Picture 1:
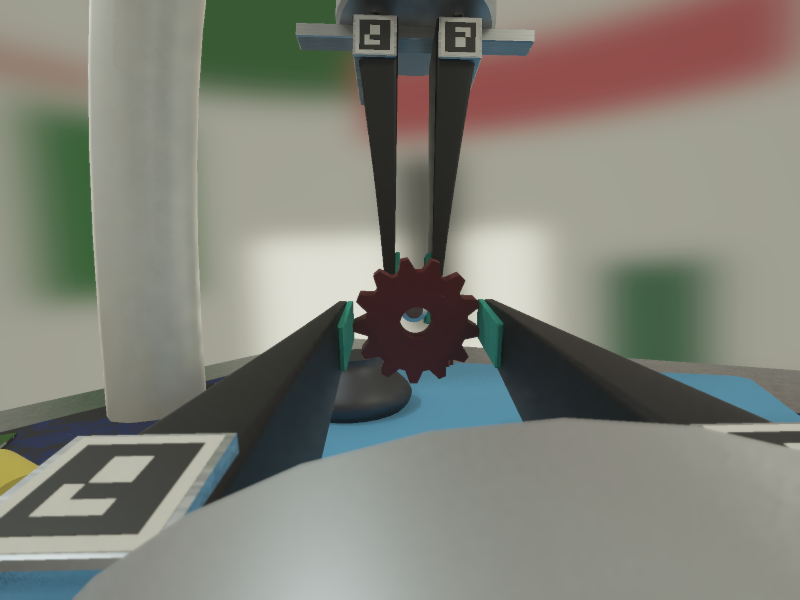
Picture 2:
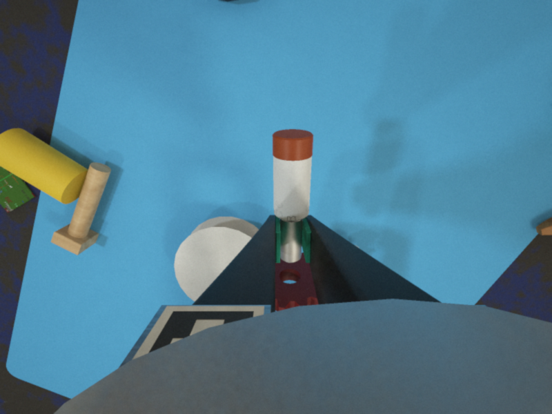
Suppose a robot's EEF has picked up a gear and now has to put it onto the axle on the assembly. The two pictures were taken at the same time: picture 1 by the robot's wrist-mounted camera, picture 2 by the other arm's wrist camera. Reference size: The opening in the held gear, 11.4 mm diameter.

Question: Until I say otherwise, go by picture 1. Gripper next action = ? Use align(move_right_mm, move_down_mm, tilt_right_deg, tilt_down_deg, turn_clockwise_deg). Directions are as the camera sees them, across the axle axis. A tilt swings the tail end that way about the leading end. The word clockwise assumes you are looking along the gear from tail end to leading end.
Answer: align(0.2, 0.0, 0, 0, 0)
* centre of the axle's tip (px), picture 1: [414, 310]
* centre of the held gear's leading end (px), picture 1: [415, 317]
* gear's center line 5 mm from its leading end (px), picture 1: [416, 321]
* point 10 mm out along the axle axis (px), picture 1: [415, 316]
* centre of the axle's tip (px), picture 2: [290, 258]
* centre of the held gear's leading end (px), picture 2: [289, 275]
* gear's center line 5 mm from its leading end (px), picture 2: [289, 283]
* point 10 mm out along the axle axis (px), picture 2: [290, 273]
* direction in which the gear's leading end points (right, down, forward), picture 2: [-0.01, -0.88, -0.47]
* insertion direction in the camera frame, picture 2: [-0.01, -0.88, -0.47]
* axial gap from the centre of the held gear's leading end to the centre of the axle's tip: 11 mm
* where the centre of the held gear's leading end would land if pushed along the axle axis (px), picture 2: [290, 258]
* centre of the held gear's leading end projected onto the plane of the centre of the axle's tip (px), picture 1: [413, 310]

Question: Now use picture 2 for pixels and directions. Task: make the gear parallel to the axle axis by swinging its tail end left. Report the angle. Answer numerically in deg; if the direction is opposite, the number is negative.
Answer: 0

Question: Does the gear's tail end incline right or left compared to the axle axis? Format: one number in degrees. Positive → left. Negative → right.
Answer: 0
